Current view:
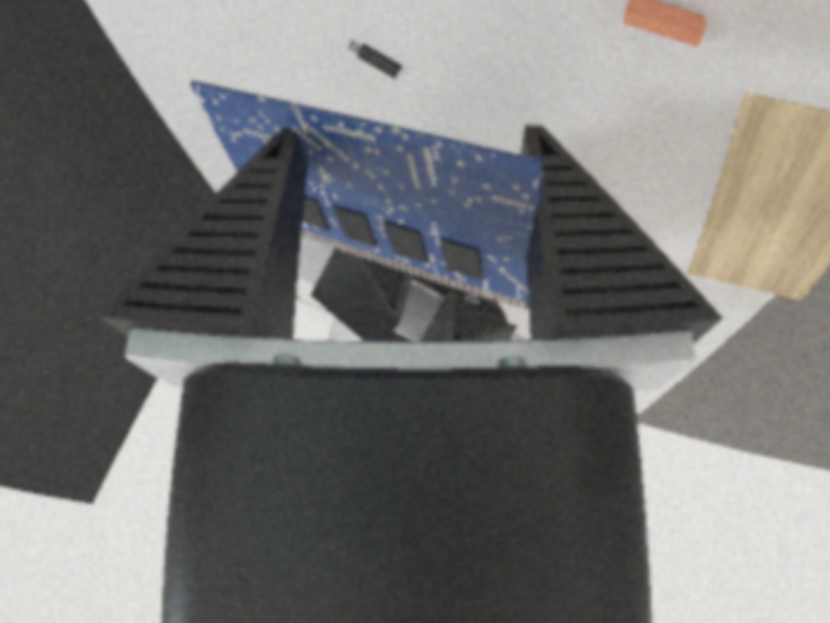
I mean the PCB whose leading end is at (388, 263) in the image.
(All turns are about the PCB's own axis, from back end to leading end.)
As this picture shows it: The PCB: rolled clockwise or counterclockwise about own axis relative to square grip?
clockwise
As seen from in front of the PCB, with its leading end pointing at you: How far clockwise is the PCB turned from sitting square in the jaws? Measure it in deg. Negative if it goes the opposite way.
-24
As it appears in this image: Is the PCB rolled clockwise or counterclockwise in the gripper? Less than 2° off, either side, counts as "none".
clockwise
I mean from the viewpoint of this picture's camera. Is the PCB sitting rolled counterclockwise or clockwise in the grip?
clockwise
